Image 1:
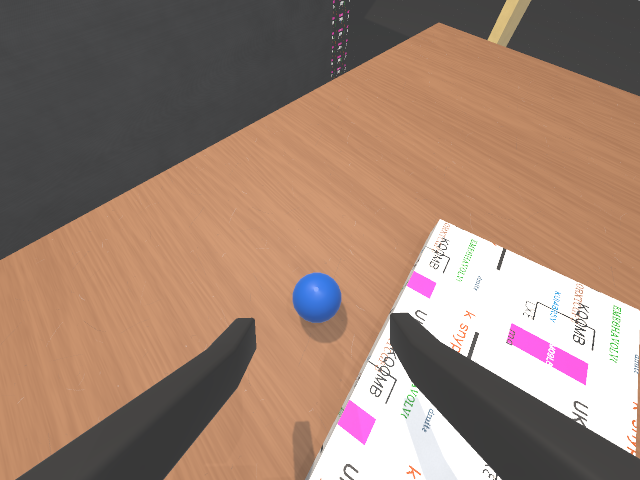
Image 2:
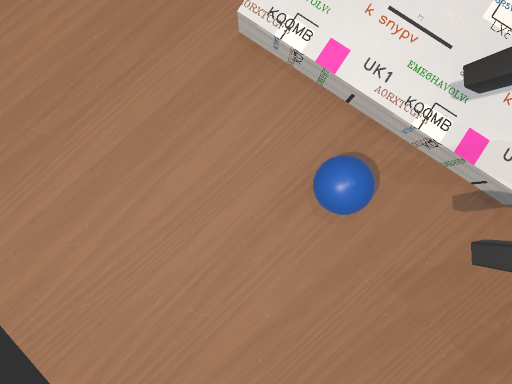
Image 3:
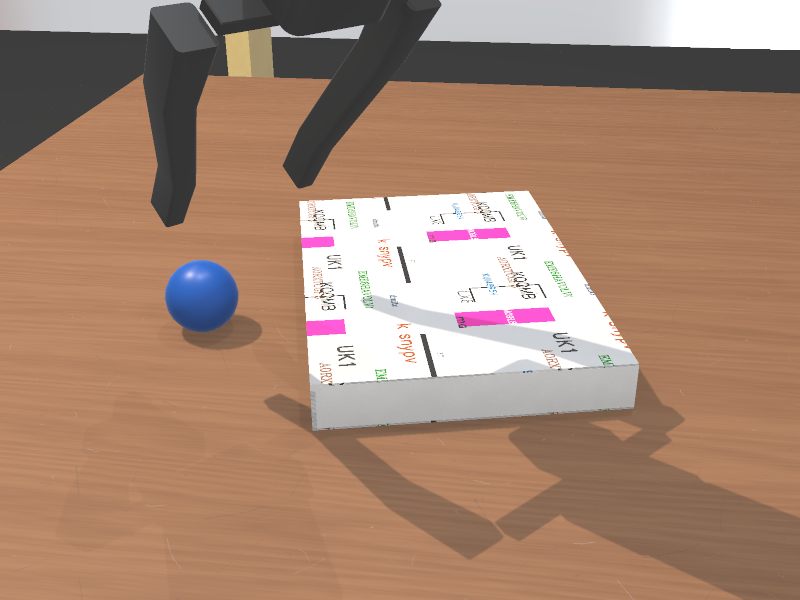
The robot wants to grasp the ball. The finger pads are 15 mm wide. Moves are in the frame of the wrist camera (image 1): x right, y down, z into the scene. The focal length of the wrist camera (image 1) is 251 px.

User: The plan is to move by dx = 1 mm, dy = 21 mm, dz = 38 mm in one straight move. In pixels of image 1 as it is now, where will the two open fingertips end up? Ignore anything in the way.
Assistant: (272, 345) and (373, 342)

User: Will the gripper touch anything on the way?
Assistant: No.
